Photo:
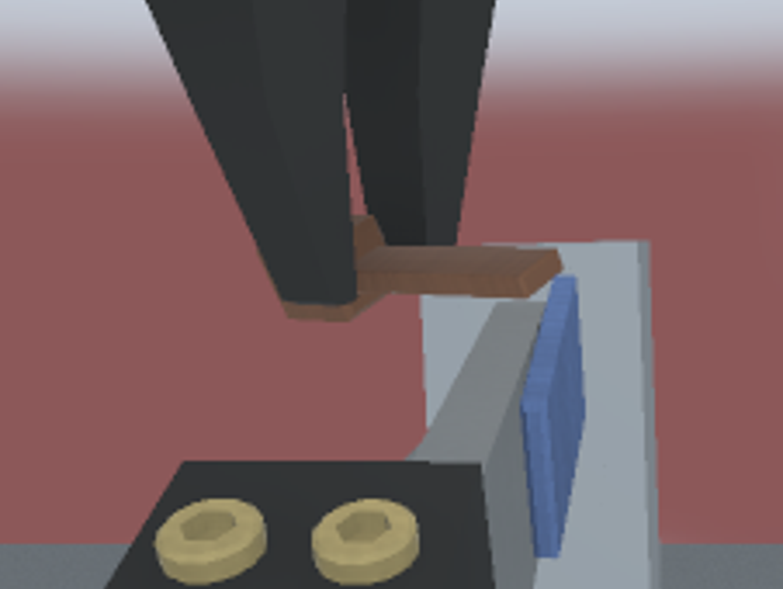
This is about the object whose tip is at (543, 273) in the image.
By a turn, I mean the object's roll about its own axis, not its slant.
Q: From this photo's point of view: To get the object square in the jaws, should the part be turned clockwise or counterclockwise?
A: Clockwise

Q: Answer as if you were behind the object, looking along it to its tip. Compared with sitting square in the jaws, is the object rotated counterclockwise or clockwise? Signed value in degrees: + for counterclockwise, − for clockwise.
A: -20

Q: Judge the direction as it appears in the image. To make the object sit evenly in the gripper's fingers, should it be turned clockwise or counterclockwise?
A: Clockwise

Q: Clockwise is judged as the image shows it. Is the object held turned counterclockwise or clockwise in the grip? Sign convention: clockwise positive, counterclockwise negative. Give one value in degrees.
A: -20
